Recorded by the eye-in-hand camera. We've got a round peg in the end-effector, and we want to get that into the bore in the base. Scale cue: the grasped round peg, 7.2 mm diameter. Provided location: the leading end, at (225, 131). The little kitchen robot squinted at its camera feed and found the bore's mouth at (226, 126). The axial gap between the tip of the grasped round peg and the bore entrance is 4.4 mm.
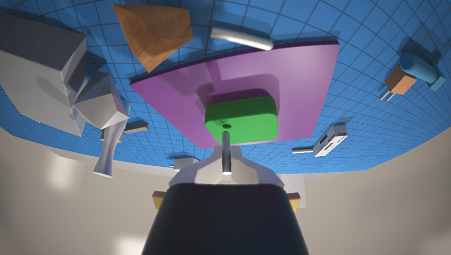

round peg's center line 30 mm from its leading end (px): (226, 164)
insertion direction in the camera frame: [0.01, -0.89, 0.45]
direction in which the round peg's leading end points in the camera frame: [-0.03, -0.87, 0.49]
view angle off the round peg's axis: 62 degrees
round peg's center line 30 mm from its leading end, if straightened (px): (225, 164)
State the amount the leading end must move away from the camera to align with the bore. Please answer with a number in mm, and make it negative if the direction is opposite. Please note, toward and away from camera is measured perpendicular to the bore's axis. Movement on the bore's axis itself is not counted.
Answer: 0
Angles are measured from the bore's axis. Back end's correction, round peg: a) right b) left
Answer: b
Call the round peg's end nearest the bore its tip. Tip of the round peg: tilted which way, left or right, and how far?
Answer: 2° to the left
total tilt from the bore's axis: 3 degrees
